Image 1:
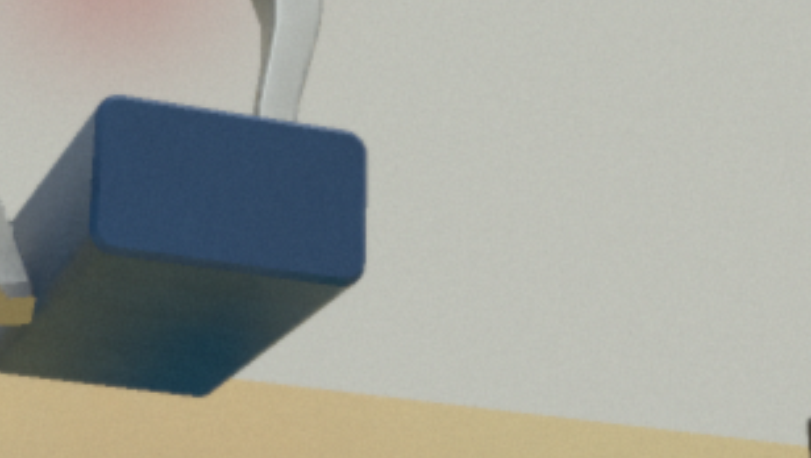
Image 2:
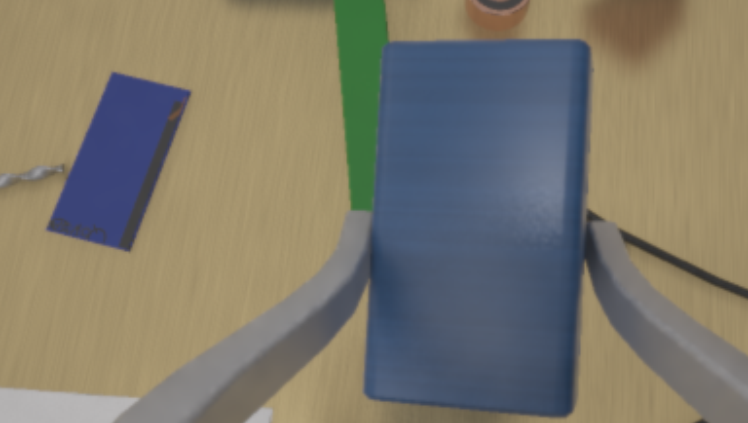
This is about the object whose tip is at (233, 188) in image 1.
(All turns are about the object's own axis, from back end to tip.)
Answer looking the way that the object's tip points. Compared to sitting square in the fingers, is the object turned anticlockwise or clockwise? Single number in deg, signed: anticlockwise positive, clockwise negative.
13
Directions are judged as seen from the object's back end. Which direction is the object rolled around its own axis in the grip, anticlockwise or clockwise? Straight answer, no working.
anticlockwise
